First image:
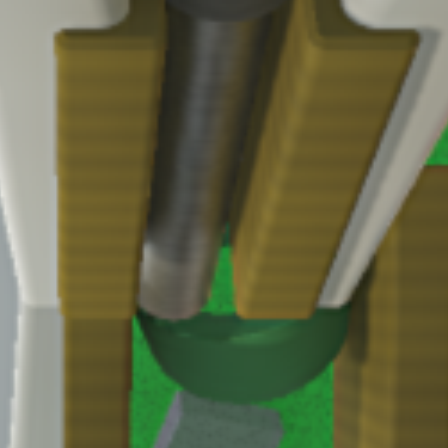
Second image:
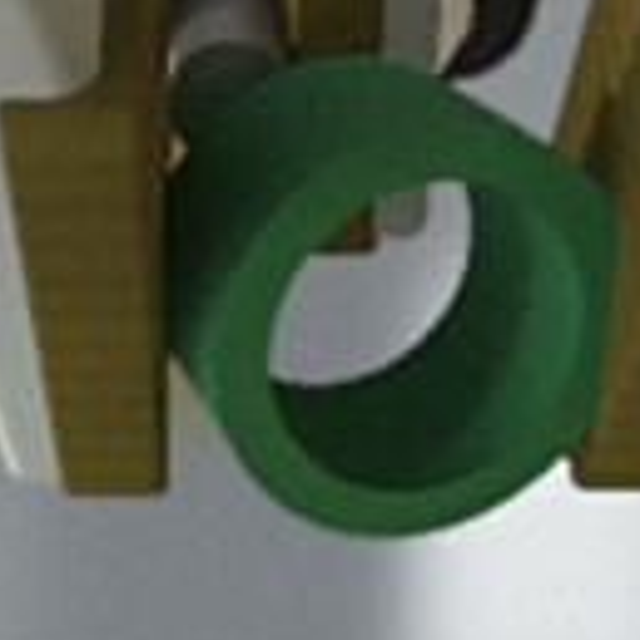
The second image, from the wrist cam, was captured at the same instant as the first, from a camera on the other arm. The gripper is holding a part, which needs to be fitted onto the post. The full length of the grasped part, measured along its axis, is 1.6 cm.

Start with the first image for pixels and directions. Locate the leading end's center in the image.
(228, 237)
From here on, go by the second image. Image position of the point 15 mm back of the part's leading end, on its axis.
(420, 336)
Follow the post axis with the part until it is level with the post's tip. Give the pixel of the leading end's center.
(330, 231)
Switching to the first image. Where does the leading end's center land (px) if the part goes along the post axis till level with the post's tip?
(233, 215)
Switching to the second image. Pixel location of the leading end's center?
(335, 251)
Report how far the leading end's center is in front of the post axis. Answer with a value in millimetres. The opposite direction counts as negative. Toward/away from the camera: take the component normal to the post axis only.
-9.8
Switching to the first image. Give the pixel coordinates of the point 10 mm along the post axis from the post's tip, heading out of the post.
(164, 332)
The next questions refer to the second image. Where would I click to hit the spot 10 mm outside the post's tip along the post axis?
(232, 147)
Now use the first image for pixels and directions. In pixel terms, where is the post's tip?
(172, 285)
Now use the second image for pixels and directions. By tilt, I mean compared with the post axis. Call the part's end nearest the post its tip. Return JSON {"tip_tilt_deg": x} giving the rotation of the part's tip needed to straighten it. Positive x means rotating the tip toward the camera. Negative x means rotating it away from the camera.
{"tip_tilt_deg": -3}
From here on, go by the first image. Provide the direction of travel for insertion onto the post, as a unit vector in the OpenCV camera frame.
[0.00, -0.48, -0.88]
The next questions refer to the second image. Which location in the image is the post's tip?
(229, 104)
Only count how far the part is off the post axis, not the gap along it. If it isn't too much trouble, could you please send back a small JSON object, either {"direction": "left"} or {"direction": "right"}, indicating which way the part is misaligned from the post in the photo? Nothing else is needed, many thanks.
{"direction": "right"}
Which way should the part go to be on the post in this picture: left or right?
left
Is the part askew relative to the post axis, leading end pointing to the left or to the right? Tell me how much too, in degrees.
Left, 14 degrees
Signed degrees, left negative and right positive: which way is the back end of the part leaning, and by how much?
+14°
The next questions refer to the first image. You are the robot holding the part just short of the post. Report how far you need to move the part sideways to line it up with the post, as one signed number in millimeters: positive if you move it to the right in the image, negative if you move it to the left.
-4.9 mm
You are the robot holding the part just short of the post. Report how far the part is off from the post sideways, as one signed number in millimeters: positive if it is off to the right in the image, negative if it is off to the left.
+4.9 mm
